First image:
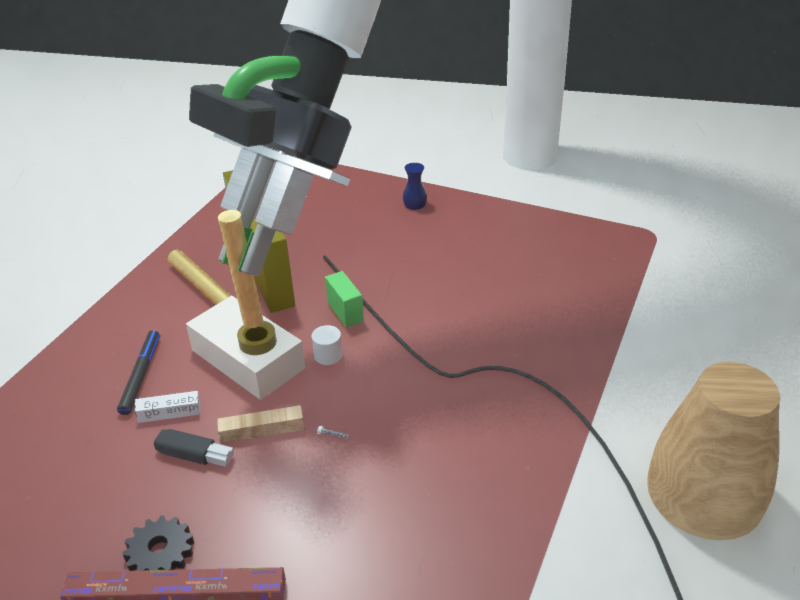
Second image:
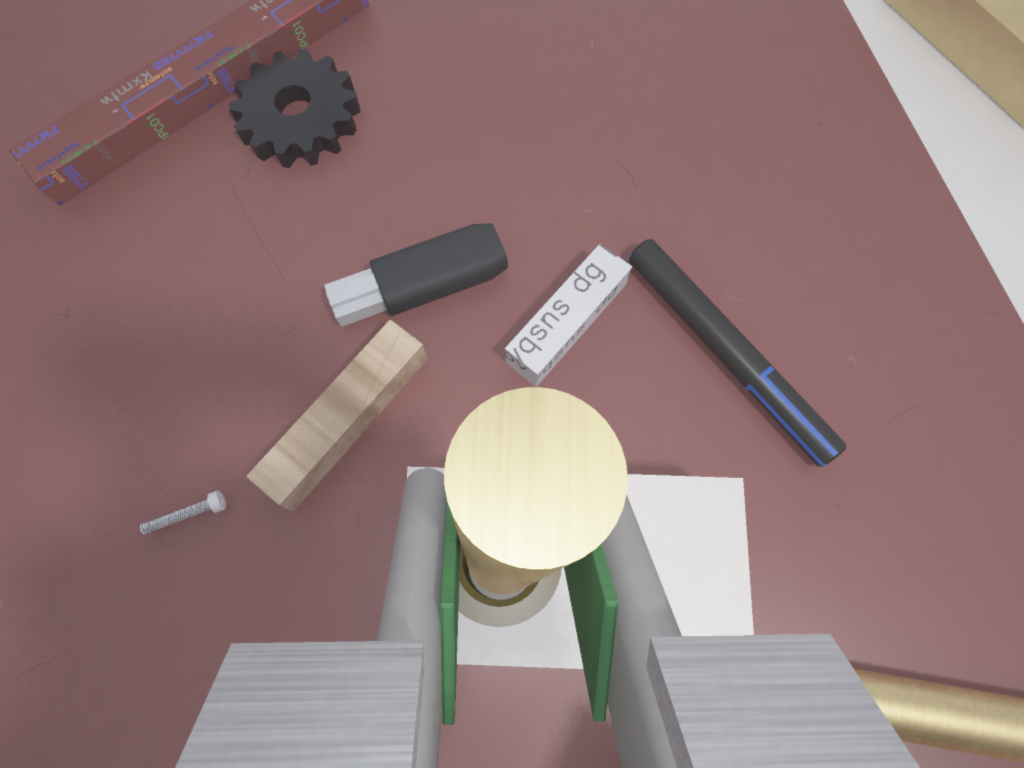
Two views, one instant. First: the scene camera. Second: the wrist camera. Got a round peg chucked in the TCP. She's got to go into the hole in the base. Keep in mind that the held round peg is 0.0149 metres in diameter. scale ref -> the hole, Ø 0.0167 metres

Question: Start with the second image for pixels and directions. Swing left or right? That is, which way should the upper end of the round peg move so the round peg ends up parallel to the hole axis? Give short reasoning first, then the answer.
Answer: Tip at (503, 557)
50 mm back along its center line: (513, 530)
If it were straight, that would be at (499, 535)
The difference has a component of 14.8 px right
At about 7.23 px/mm, that's 14.8 / 7.23 = 2.0 mm
Its upper end leans asin(2.0 / 50) = 2° that way, so its tip points left
Answer: left
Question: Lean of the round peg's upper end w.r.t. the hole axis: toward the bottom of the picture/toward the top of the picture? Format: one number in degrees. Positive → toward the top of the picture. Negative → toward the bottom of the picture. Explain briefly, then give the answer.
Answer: Tip at (503, 557)
50 mm back along its center line: (513, 530)
If it were straight, that would be at (499, 535)
The difference has a component of 4.9 px toward the top of the picture
At about 7.36 px/mm, that's 4.9 / 7.36 = 0.7 mm
Its upper end leans asin(0.7 / 50) = 1° that way, so its tip points toward the bottom of the picture
Answer: +1
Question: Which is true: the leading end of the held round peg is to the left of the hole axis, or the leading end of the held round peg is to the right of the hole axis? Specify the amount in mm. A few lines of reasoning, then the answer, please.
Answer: Tip at (503, 557), hole at (499, 560)
Gap along the axis ≈ 10.3 mm
Pushed straight in, it lands at (503, 560)
Its miss has a component of 4.3 px right
Scale that way ≈ 4.49 px/mm
Offset = 4.3 / 4.49 = 1.0 mm
Answer: right, 1.0 mm
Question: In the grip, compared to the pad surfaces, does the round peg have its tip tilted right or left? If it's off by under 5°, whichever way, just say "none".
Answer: none
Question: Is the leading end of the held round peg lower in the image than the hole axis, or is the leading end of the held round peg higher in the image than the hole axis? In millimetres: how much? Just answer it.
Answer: higher, 0.1 mm
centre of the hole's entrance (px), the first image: (256, 332)
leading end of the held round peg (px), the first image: (253, 321)
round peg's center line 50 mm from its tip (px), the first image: (240, 266)
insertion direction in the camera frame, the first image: [0.03, 0.77, 0.63]
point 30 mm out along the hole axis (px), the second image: (496, 551)
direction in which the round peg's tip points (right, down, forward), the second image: [-0.04, 0.31, 0.95]
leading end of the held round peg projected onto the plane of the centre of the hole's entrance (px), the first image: (255, 332)
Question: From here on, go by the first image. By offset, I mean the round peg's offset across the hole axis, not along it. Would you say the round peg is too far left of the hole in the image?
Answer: Yes
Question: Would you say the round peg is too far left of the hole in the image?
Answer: Yes
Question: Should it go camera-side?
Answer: Yes.
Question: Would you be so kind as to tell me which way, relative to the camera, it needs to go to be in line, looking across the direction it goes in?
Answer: Toward the camera
